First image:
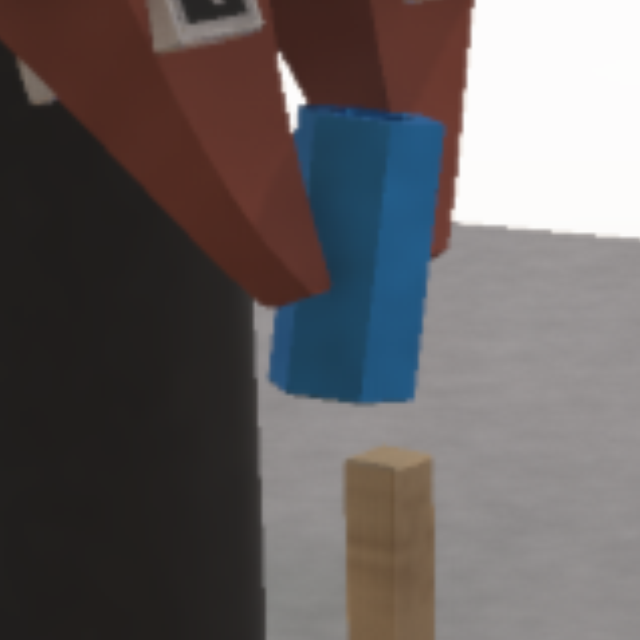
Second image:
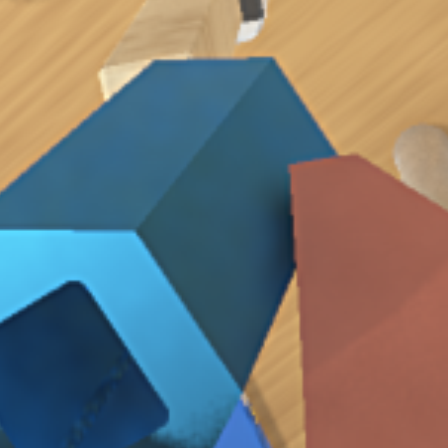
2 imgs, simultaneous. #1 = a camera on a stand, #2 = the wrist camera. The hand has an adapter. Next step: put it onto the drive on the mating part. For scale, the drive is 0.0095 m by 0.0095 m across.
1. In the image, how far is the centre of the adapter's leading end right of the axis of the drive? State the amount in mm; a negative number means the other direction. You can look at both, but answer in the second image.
8
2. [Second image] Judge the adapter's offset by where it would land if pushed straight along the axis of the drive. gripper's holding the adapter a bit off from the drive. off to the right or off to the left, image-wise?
to the right
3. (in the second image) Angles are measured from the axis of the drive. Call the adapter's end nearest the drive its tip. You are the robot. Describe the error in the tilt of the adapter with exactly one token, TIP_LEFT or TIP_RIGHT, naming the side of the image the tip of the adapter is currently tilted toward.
TIP_RIGHT
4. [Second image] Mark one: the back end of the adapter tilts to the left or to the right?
left
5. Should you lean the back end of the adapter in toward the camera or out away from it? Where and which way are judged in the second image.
toward
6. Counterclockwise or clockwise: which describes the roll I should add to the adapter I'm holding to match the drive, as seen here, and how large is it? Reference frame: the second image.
Clockwise, 23°.
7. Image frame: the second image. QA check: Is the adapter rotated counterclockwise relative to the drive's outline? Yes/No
Yes
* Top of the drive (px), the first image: (388, 455)
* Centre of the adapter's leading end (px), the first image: (340, 391)
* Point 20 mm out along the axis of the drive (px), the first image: (386, 323)
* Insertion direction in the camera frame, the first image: [-0.03, 0.97, 0.23]
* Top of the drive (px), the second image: (154, 108)
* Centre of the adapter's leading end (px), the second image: (222, 160)
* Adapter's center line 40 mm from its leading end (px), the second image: (63, 382)
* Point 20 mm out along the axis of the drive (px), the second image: (123, 178)
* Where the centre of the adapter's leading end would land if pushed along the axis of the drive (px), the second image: (230, 123)
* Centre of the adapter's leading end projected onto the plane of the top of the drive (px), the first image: (342, 464)
